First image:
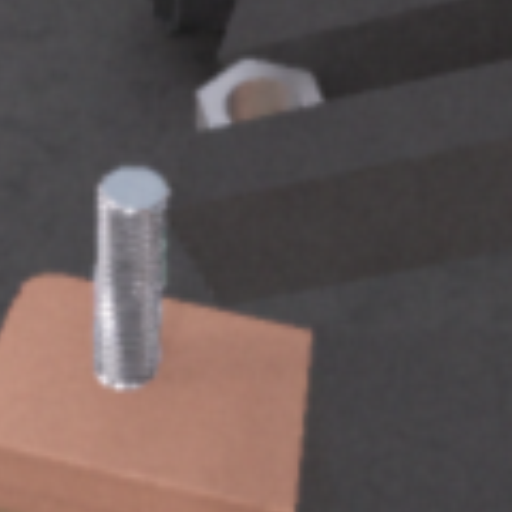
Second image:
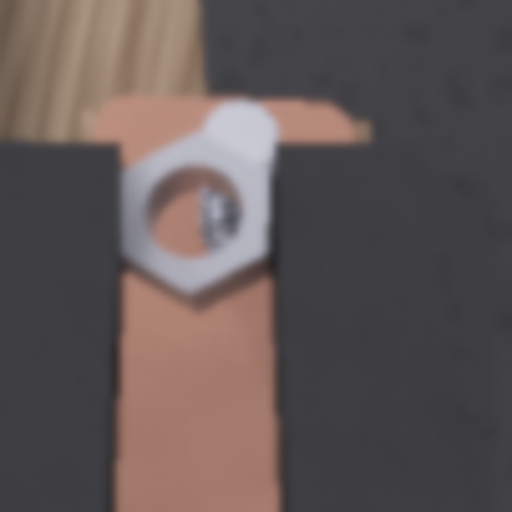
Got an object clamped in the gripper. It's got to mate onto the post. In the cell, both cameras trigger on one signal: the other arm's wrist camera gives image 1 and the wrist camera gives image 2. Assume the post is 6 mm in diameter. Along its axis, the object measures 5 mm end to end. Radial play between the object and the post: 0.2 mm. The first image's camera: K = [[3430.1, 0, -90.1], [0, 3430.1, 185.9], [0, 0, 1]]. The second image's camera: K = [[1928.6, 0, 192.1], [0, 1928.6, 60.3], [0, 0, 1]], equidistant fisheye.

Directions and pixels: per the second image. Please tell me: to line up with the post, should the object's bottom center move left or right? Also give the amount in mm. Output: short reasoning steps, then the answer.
Bottom at (202, 235), post at (240, 136)
Gap along the axis ≈ 9.7 mm
Pushed straight on, it lands at (201, 278)
Its miss has a component of 33.2 px left
Scale that way ≈ 13.73 px/mm
Offset = 33.2 / 13.73 = 2.4 mm
Answer: 2.4 mm right

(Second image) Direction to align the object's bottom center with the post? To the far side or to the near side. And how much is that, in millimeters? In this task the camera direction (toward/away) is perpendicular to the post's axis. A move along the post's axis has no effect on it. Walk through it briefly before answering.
The second image: bottom at (202, 235), post at (240, 136)
The first image: bottom at (260, 148), post at (134, 188)
Let g be the gap along the axis, d the offset away from the second image's camera, and s the offset to the right in the second image
s ≈ -2.4 mm
In the second image it looks -6.8 mm out along the axis: 0.37 g + 0.93 d + 0.02 s = -6.8
In the first image it looks 3.8 mm out along the axis: 0.74 g + 0.16 d + 0.65 s = 3.8
Solving: g = 9.6 mm, d = -11.1 mm
Answer: 11.1 mm to the far side

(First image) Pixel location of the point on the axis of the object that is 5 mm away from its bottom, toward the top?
(263, 107)

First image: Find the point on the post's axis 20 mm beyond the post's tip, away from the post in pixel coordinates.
(143, 7)

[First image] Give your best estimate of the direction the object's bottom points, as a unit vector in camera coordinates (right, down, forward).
[0.03, 0.66, 0.75]

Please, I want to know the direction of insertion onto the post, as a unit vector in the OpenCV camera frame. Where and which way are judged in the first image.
[0.01, 0.74, 0.67]

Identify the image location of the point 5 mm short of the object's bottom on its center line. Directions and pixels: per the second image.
(193, 211)

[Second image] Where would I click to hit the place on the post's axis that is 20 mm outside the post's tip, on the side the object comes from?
(248, 22)

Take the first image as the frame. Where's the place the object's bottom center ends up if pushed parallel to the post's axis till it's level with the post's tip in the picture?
(253, 233)

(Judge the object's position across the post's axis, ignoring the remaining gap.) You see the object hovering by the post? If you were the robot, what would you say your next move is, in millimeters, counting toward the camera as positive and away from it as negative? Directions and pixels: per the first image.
-4.8 mm

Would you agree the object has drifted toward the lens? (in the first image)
Yes
